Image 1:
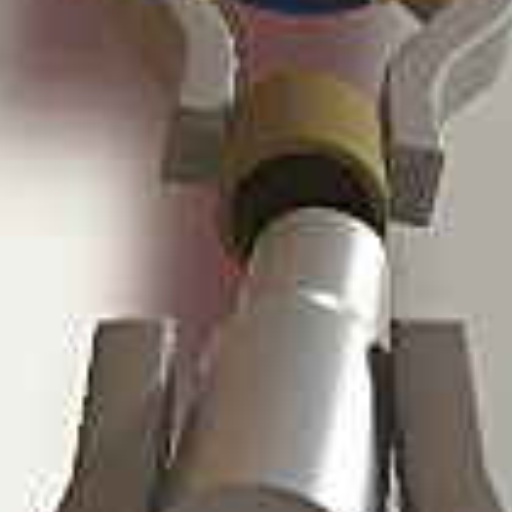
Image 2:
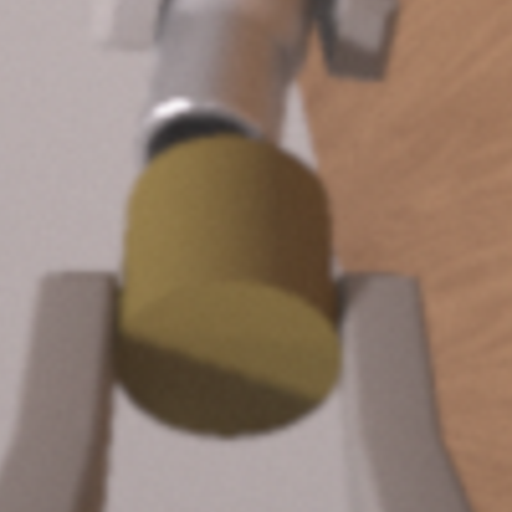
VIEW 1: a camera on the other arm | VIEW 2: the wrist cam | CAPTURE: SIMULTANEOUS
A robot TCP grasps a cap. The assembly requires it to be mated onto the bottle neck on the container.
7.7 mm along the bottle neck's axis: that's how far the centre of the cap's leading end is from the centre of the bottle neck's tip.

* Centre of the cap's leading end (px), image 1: (301, 216)
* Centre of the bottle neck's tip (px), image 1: (320, 269)
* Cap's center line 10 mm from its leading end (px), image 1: (302, 172)
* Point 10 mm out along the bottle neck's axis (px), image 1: (330, 221)
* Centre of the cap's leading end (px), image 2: (228, 211)
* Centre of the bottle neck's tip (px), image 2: (205, 160)
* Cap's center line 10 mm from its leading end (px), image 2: (228, 291)
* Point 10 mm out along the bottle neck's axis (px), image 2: (191, 233)
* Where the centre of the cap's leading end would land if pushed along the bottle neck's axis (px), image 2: (237, 156)
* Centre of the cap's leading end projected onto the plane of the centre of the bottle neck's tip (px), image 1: (293, 253)
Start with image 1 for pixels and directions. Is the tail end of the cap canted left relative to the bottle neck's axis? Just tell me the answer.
Yes
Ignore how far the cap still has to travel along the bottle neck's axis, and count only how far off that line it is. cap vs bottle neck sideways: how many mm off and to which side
3.5 mm, left
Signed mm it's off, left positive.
3.5 mm
